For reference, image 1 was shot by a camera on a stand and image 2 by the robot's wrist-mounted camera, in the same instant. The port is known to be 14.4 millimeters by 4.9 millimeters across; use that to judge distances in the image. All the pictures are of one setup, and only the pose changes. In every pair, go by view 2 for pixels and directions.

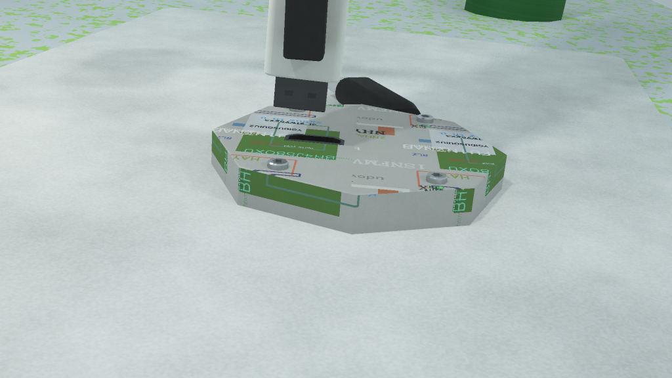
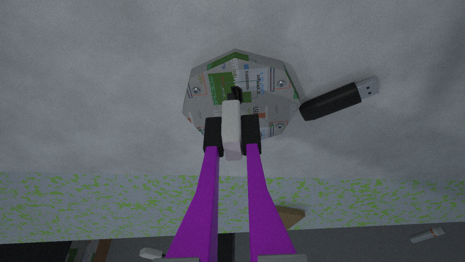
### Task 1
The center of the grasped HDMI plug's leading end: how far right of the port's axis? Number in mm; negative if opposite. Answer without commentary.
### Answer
-3.3
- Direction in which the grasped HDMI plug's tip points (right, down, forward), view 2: [0.00, -0.77, 0.64]

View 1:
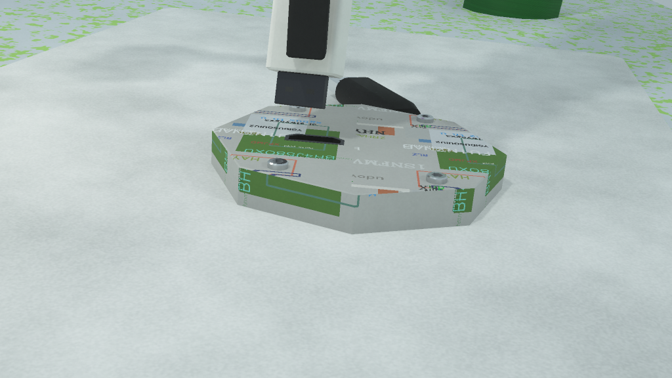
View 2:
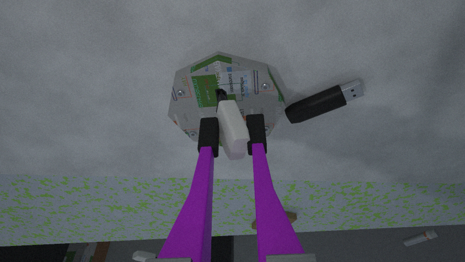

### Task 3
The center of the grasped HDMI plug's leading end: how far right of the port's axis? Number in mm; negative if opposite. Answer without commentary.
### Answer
-0.7
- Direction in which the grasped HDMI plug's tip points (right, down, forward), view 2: [-0.29, -0.72, 0.63]

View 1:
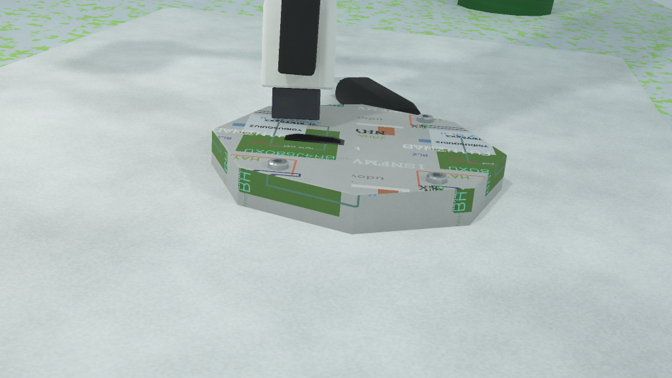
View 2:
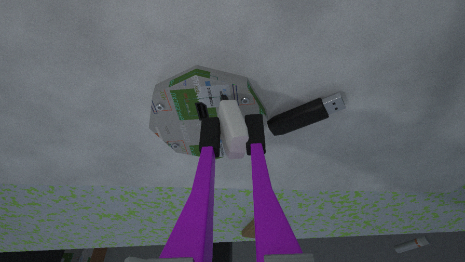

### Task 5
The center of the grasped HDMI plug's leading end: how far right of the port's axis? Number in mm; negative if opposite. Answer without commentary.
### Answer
12.9
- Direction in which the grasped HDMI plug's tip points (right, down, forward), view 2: [-0.23, -0.68, 0.69]

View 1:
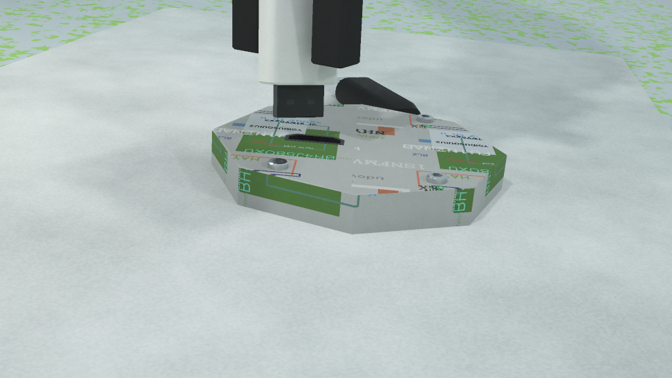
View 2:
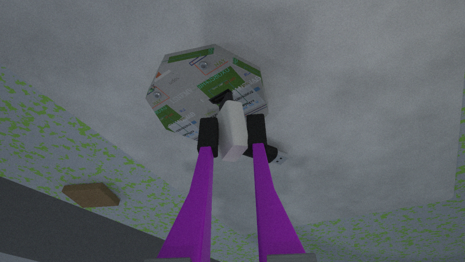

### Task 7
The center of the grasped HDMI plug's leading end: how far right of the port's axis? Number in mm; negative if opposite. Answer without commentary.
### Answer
3.0
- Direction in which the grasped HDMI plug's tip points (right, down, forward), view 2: [-0.13, -0.83, 0.55]
